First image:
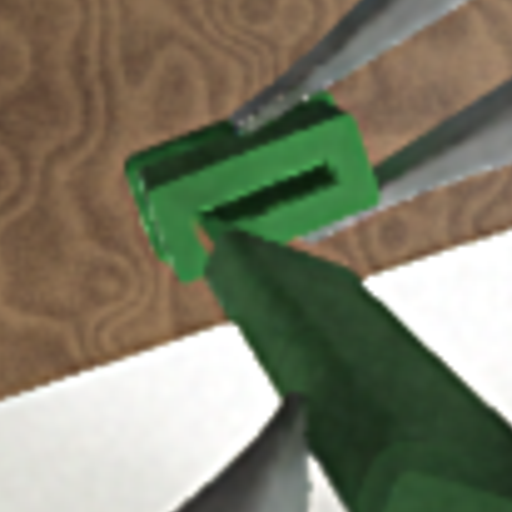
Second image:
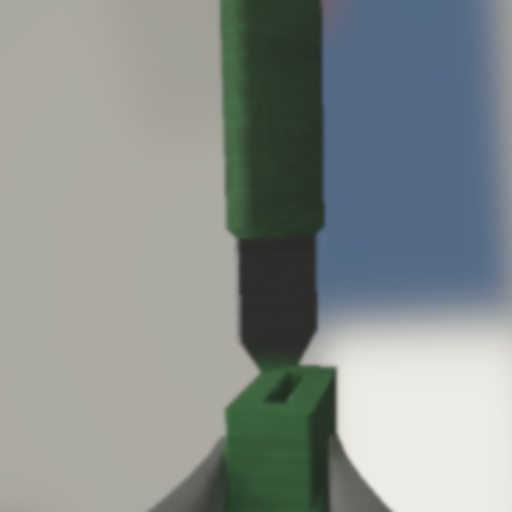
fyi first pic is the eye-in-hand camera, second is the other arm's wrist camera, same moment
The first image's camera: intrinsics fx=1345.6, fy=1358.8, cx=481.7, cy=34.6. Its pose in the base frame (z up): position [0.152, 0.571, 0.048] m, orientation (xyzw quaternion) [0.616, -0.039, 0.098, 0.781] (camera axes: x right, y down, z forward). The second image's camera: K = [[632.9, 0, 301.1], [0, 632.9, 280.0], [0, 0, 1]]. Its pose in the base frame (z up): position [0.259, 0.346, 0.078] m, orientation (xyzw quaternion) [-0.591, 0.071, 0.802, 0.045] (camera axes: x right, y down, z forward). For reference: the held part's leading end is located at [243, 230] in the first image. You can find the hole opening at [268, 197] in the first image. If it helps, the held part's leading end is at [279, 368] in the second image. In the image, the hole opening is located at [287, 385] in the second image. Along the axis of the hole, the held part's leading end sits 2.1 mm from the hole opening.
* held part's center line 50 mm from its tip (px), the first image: [310, 311]
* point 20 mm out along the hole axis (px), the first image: [293, 222]
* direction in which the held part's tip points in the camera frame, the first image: [-0.35, -0.09, 0.93]
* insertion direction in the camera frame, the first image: [-0.35, -0.09, 0.93]
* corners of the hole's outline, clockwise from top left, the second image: [290, 371], [305, 372], [283, 402], [266, 401]
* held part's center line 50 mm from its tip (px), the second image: [275, 149]
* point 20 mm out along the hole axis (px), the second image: [285, 296]
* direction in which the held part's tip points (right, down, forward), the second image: [0.02, 0.99, 0.11]
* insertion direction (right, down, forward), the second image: [0.02, 0.99, 0.11]
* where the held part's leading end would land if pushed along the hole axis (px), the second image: [279, 377]
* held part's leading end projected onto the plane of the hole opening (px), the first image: [241, 227]
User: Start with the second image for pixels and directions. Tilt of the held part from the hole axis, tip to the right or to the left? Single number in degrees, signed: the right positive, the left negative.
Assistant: 0
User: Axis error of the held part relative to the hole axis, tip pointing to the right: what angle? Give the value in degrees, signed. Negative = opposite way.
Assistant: 0
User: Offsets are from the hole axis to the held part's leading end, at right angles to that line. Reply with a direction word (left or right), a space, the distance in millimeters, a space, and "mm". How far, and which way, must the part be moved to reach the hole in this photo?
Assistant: right 1.7 mm
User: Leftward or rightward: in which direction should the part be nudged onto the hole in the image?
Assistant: Rightward
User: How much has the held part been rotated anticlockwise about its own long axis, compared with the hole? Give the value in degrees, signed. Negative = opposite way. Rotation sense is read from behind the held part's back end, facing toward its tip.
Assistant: -41
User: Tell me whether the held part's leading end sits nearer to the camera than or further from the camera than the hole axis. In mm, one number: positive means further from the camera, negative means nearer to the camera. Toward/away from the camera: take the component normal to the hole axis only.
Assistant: 6.7
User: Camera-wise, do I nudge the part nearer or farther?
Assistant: nearer
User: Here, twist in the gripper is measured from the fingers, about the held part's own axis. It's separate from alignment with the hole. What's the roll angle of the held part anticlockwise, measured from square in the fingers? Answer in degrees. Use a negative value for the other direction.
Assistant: -25
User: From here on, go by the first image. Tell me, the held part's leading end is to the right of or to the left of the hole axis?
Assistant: left
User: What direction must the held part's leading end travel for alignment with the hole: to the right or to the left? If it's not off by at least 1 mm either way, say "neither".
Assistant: right
